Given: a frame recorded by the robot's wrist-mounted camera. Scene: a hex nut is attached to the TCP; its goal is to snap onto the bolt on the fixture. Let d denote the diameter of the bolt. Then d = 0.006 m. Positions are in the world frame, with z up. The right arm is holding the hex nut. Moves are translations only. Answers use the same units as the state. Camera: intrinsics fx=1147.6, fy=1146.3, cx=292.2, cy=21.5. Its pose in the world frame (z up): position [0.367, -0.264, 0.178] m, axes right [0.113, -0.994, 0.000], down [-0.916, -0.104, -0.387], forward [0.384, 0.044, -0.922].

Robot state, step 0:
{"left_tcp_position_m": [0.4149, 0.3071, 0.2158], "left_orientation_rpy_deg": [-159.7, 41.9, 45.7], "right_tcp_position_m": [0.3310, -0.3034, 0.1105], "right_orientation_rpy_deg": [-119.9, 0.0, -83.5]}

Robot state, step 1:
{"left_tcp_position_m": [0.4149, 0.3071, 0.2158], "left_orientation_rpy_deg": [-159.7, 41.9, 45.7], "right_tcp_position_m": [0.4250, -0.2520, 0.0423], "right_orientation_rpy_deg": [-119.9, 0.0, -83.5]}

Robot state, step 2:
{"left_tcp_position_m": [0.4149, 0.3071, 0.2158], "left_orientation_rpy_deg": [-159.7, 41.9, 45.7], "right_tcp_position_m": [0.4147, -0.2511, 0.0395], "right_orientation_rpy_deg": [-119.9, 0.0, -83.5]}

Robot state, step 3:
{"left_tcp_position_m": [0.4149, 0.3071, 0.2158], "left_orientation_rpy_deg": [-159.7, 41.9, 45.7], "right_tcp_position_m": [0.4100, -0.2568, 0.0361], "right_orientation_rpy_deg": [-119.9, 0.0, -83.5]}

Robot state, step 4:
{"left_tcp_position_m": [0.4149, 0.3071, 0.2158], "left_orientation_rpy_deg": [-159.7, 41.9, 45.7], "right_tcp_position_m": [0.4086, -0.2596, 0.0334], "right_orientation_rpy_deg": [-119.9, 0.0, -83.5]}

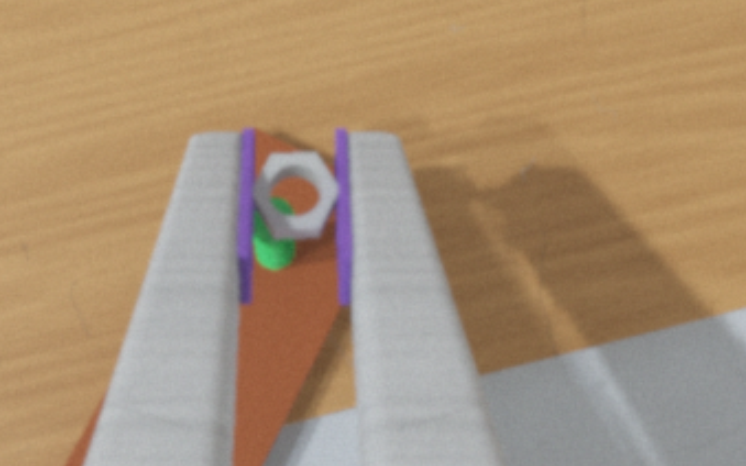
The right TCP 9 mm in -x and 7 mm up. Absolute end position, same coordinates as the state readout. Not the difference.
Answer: [0.3996, -0.2596, 0.0404]
